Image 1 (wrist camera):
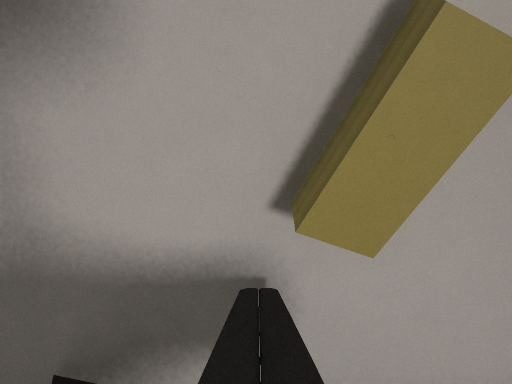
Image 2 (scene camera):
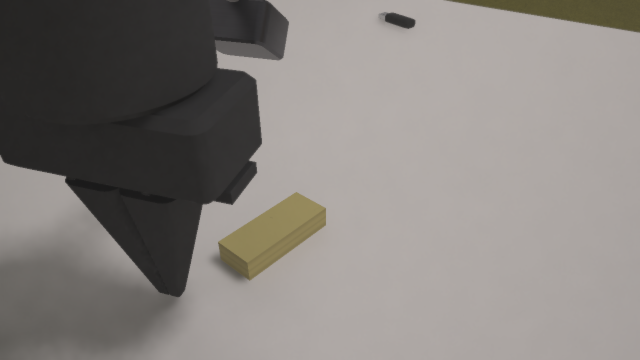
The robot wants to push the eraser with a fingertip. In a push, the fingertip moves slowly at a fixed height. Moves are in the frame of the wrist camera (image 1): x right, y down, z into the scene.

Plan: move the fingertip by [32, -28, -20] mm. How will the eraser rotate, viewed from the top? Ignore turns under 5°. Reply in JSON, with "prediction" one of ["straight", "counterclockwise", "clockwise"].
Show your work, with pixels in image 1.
The push goes from [258, 293] to [378, 206].
In image 1, it goes mostly right.
The center of mass is at [393, 142].
The push's line passes below the center of mass.
Pushing right, below the center of mass, turns it counterclockwise.
Answer: {"prediction": "counterclockwise"}

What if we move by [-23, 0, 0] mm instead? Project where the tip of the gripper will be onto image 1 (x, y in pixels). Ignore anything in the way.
[187, 293]
